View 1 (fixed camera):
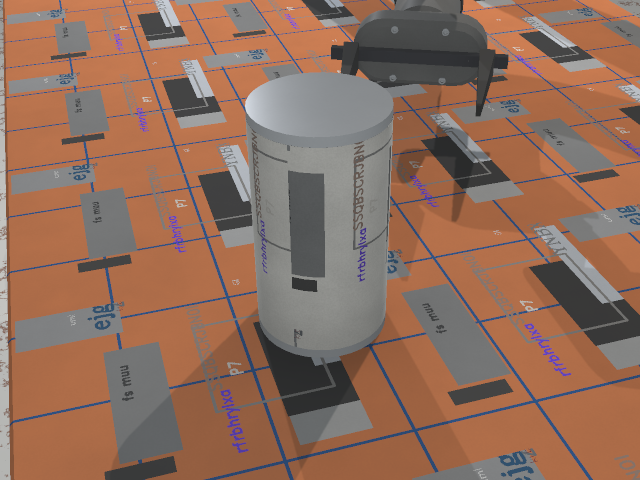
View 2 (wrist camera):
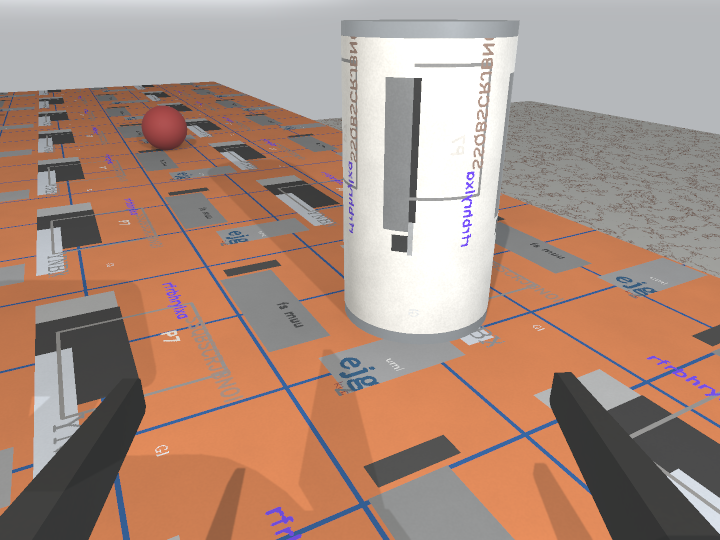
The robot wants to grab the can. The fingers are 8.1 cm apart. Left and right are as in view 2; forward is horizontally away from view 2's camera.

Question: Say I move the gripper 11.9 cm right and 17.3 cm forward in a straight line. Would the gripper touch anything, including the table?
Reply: Yes.
